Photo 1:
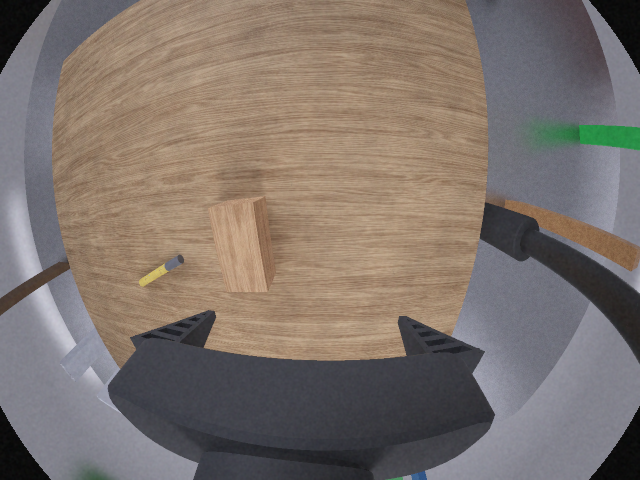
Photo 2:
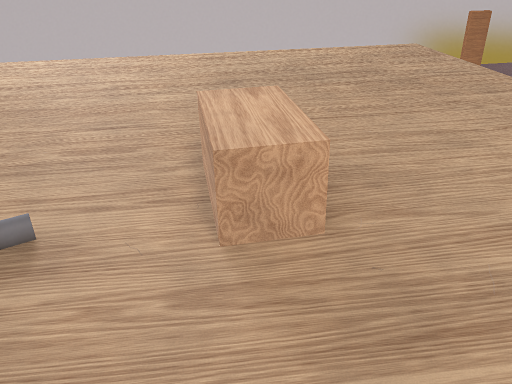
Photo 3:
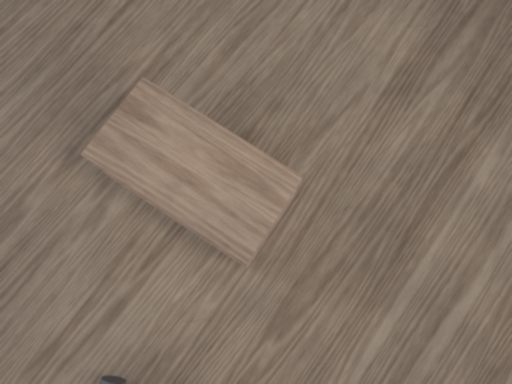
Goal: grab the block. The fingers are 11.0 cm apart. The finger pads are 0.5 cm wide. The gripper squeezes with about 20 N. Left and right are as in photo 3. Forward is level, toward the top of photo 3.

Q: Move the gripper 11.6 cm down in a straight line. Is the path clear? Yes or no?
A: Yes
